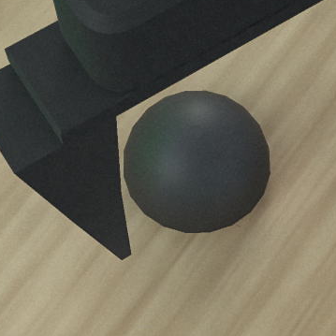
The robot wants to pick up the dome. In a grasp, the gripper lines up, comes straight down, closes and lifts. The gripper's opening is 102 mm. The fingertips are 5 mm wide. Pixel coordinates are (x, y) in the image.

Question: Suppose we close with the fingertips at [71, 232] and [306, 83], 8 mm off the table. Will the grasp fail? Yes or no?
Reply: No
